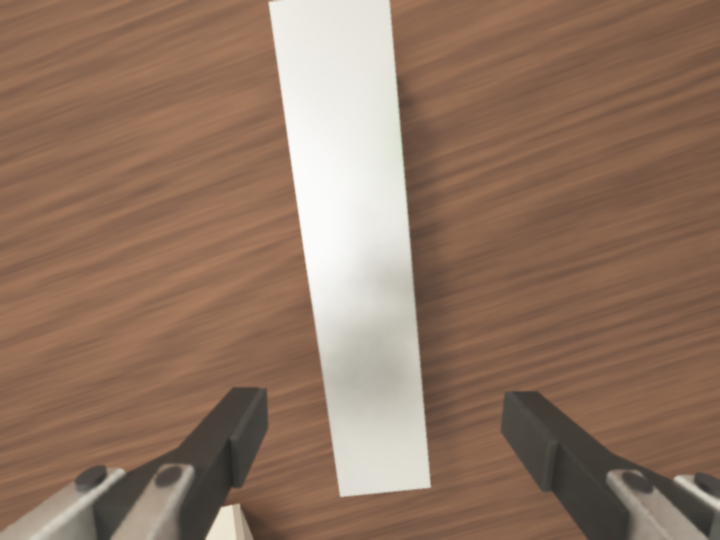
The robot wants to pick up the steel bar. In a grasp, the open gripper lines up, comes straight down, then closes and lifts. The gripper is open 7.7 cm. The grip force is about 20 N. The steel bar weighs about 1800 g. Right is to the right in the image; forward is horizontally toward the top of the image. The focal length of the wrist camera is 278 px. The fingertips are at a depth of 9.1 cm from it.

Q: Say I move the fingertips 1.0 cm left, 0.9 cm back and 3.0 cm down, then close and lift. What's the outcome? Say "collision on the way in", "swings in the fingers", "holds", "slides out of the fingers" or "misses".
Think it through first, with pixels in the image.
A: Open fingertips: (269, 381) and (443, 383)
Their height above the table: 2.0 cm
Way in: clear.
The fingers overlap it by 1.2 cm from their tips.
Width at the pads: 3.9 cm
Once gripped, the pads press on it about 5° from head-on.
Weight: about 1800 g
Center of mass: (360, 271), 5.0 cm horizontally from the middle of where it's gripped
That's more twist than the pads can resist.
Answer: swings in the fingers

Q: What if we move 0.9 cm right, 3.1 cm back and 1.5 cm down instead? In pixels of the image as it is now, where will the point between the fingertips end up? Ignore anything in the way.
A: (403, 456)

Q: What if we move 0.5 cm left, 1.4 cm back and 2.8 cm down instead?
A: (368, 395)

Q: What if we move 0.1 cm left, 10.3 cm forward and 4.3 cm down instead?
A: (376, 123)

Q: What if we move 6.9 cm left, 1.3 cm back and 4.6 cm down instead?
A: (238, 373)
